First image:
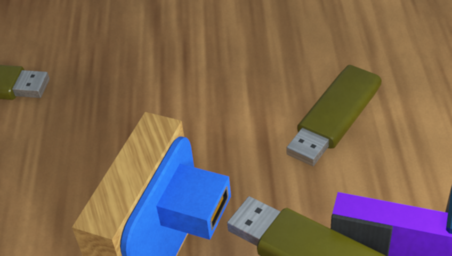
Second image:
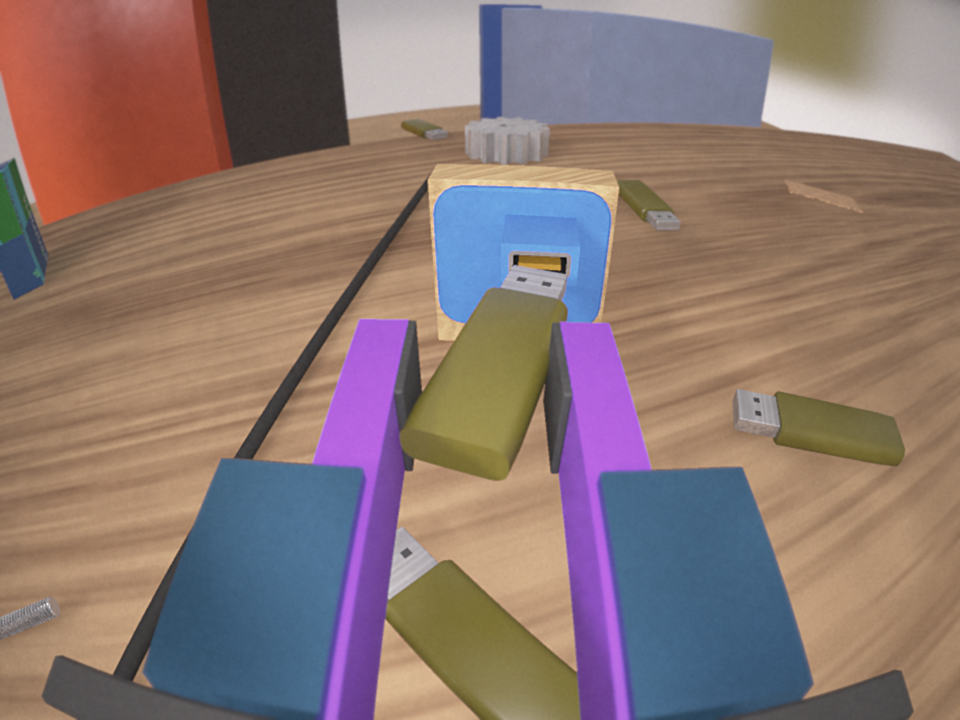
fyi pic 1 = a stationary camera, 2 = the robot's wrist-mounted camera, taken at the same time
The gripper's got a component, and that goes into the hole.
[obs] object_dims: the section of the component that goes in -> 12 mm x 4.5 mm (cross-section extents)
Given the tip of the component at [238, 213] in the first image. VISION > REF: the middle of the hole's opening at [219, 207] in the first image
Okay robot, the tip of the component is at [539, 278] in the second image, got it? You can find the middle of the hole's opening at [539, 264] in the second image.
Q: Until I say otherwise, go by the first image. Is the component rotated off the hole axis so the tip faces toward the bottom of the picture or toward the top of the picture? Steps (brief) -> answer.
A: Tip at [238, 213]
20 mm back along its center line: [294, 241]
If it were straight, that would be at [301, 230]
The difference has a component of 12.5 px toward the bottom of the picture
At about 3.42 px/mm, that's 12.5 / 3.42 = 3.7 mm
Its tail end leans asin(3.7 / 20) = 11° that way, so its tip points toward the top of the picture
=> up
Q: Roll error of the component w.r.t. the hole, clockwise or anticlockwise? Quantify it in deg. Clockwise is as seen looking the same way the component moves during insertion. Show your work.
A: Across its tip, its midline runs from [227, 226] to [249, 200]
Matched to the hole, that would run from [227, 227] to [249, 199]
So it's rolled about 1° clockwise
=> clockwise, 1°
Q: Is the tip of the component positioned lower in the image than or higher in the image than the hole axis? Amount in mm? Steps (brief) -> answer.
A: Tip at [238, 213], hole at [219, 207]
Gap along the axis ≈ 6.2 mm
Pushed straight in, it lands at [219, 207]
Its miss has a component of 0.0 px toward the top of the picture
Scale that way ≈ 3.28 px/mm
Offset = 0.0 / 3.28 = 0.0 mm
=> 0.0 mm
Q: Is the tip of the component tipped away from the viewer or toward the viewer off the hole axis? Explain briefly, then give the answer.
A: If it were straight, the component would be seen about 75° from end-on
It's seen about 68° from end-on
Its tail end leans 75 - 68 = 7° toward the viewer, so its tip points away from the viewer
=> away
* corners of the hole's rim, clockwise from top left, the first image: [226, 188], [227, 197], [212, 227], [211, 218]
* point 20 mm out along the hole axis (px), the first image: [281, 225]
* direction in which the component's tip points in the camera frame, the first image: [-0.82, -0.37, 0.43]
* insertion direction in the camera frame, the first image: [-0.93, -0.23, 0.30]
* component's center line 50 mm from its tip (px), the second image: [458, 444]
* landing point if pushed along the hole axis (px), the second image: [539, 264]
